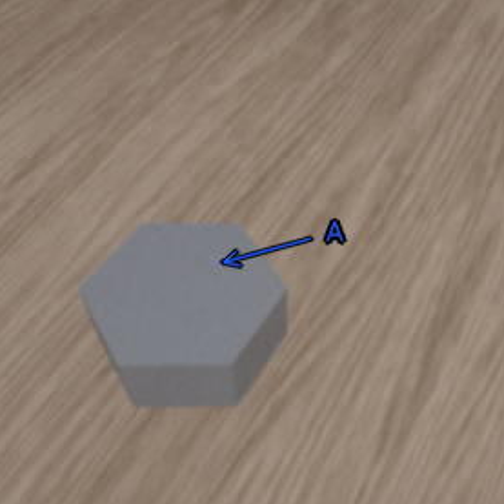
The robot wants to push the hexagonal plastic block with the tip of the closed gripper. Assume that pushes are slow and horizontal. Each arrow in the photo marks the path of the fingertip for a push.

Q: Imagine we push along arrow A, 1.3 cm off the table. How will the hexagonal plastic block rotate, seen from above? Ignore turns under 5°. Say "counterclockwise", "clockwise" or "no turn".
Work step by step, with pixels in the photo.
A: The push goes from (310, 238) to (223, 262).
In the photo, it goes mostly left.
The center of mass is at (188, 312). Projected to the push's height, it's at (187, 306).
The push's line passes above the center of mass.
Pushing left, above the center of mass, turns it counterclockwise.
Answer: counterclockwise
